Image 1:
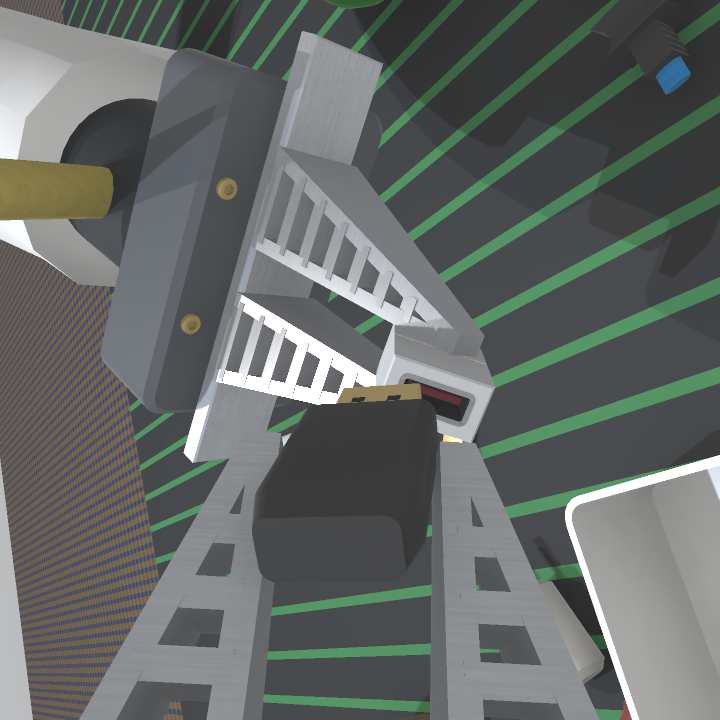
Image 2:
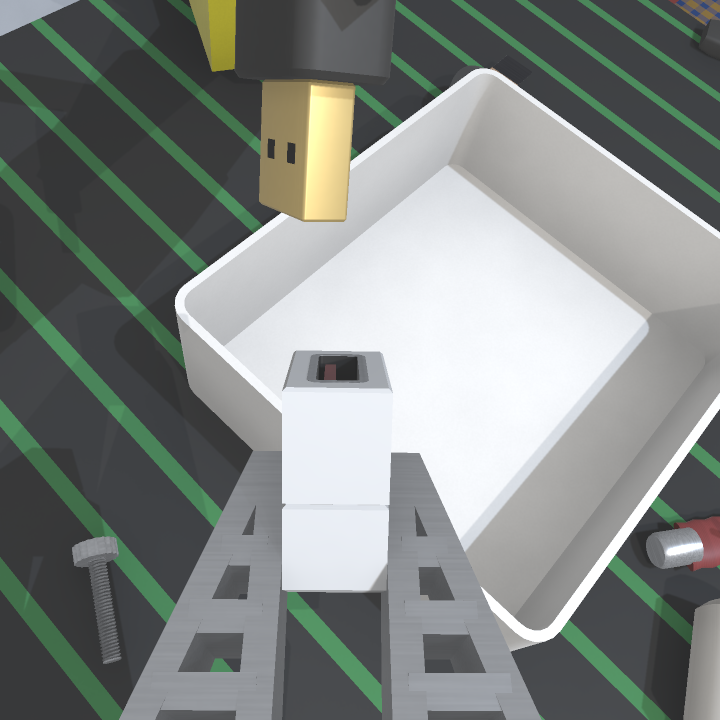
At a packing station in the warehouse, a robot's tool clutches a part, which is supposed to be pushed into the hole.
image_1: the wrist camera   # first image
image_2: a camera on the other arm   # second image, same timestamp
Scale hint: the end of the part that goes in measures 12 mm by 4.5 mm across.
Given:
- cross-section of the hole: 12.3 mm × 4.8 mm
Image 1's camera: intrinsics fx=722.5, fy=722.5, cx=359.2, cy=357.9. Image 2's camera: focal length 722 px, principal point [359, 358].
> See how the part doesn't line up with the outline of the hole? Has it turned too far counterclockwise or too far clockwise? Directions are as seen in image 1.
counterclockwise
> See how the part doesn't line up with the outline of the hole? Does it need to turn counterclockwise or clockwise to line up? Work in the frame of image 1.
clockwise
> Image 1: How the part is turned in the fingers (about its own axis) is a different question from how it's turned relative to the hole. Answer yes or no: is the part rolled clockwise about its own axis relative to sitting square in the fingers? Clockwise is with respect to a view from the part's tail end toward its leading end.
No
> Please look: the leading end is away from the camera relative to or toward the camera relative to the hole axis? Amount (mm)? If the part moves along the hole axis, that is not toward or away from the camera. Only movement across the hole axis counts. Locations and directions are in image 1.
8 mm toward
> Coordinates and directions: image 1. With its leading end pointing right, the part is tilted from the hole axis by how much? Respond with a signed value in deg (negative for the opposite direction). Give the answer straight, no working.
7
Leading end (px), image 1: [383, 398]
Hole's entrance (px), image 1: [433, 400]
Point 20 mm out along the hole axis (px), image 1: [440, 447]
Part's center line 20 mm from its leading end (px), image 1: [362, 455]
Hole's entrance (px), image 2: [337, 367]
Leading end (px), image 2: [300, 212]
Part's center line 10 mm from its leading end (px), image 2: [305, 104]
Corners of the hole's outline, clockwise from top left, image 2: [318, 355], [357, 356], [359, 381], [315, 380]
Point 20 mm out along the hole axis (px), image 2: [340, 193]
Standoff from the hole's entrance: 18 mm
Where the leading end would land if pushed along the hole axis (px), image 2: [299, 391]
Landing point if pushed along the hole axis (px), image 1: [384, 361]
